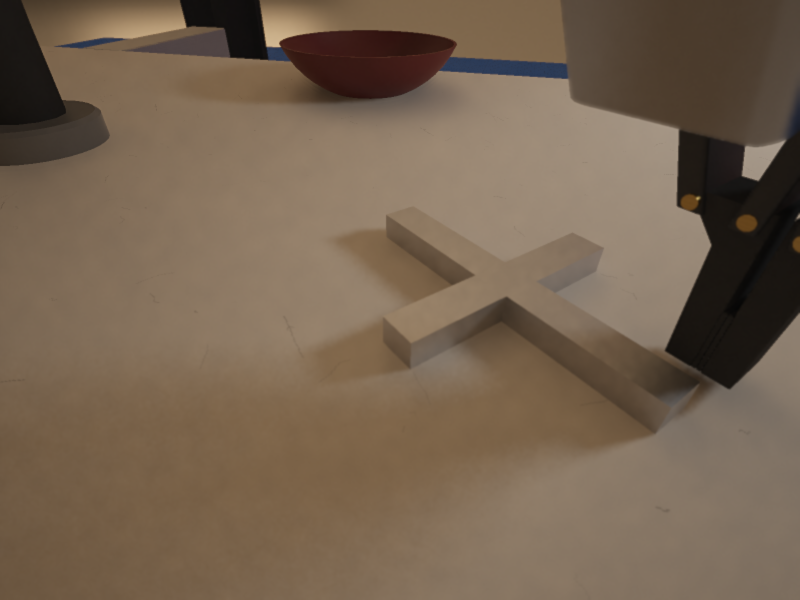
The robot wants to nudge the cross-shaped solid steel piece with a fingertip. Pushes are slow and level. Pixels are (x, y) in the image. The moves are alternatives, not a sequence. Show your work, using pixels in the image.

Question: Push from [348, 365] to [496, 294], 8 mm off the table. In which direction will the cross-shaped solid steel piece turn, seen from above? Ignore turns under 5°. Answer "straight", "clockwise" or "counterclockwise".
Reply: Center of mass: [503, 290]
Looking along the push, its line passes 1 mm right of the center of mass.
That leaves almost no lever to turn it.
Answer: straight

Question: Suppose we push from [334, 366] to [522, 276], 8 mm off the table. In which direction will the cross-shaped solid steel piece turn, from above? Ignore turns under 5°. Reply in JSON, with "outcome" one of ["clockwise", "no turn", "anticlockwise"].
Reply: Center of mass: [503, 290]
Looking along the push, its line passes 1 mm left of the center of mass.
That leaves almost no lever to turn it.
Answer: {"outcome": "no turn"}

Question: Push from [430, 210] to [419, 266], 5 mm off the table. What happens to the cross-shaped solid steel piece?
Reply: Center of mass: [503, 290]
Looking along the push, its line passes 36 mm right of the center of mass.
Pushing on the right turns it counterclockwise.
Answer: It slides, and turns counterclockwise by about 30° (seen from above).

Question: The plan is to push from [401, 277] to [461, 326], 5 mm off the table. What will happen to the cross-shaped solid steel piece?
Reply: Center of mass: [503, 290]
Looking along the push, its line passes 28 mm right of the center of mass.
Pushing on the right turns it counterclockwise.
Answer: It slides, and turns counterclockwise by about 20° (seen from above).

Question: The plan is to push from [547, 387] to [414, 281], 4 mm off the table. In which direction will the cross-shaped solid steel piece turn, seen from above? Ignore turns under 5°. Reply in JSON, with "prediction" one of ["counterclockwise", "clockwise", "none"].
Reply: Center of mass: [503, 290]
Looking along the push, its line passes 24 mm left of the center of mass.
Pushing on the left turns it clockwise.
Answer: {"prediction": "clockwise"}

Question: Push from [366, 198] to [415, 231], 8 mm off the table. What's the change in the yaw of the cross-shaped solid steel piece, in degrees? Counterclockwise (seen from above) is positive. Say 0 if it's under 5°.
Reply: Center of mass: [503, 290]
Looking along the push, its line passes 1 mm right of the center of mass.
That leaves almost no lever to turn it.
Answer: 0

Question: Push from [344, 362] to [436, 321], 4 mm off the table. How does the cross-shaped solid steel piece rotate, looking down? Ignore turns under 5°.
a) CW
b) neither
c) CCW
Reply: Center of mass: [503, 290]
Looking along the push, its line passes 1 mm left of the center of mass.
That leaves almost no lever to turn it.
Answer: b

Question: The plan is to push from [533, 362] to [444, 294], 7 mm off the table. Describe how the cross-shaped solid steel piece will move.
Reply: Center of mass: [503, 290]
Looking along the push, its line passes 22 mm left of the center of mass.
Pushing on the left turns it clockwise.
Answer: It slides, and turns clockwise by about 15° (seen from above).
